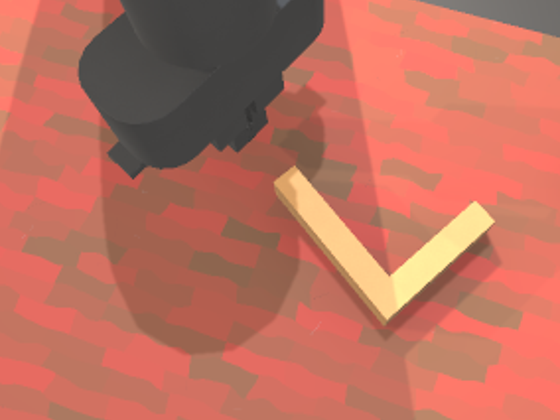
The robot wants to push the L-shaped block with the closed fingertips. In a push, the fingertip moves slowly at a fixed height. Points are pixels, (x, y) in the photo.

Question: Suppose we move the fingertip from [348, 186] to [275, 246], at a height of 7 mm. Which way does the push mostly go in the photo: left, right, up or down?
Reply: left

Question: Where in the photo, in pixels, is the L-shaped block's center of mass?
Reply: [379, 248]

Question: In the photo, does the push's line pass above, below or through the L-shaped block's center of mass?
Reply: Above it

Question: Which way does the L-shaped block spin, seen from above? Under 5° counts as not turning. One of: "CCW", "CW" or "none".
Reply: CCW
